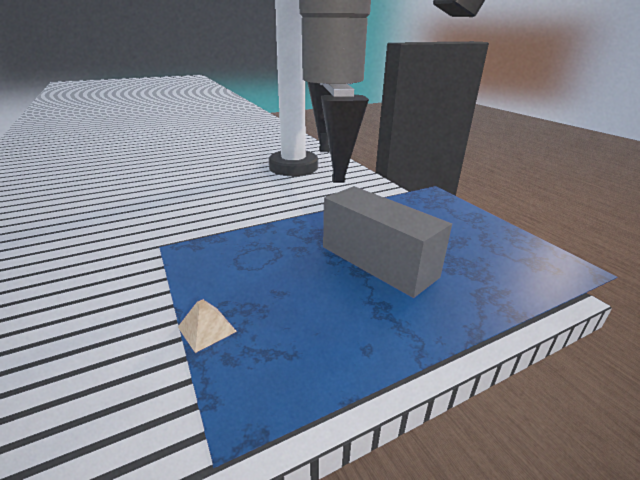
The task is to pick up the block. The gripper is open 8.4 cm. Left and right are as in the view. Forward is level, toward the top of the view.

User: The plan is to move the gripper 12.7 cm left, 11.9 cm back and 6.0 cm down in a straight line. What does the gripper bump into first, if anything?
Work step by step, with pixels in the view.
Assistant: Path of the gripper's tip: (330, 165) to (178, 282)
Height above the table: 10.2 cm to 4.2 cm
Nothing is in the way.
Answer: Nothing
